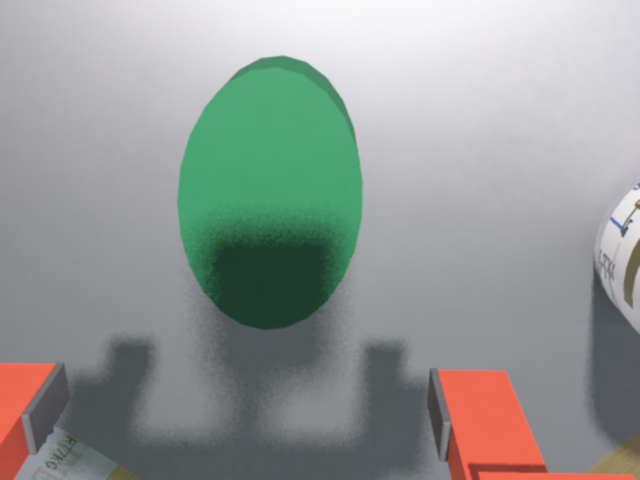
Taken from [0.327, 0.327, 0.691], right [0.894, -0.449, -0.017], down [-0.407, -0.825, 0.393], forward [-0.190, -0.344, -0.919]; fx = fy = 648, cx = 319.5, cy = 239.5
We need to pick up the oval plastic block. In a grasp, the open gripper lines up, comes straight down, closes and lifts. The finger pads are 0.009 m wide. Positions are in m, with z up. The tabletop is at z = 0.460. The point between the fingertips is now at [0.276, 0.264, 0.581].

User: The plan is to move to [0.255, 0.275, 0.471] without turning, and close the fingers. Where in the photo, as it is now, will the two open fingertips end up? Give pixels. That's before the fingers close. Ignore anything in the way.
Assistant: [115, 199] and [319, 202]

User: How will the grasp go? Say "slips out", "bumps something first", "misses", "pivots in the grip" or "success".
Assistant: bumps something first

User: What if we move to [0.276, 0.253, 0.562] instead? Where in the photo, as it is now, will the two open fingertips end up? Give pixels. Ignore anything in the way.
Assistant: [125, 369] and [436, 374]
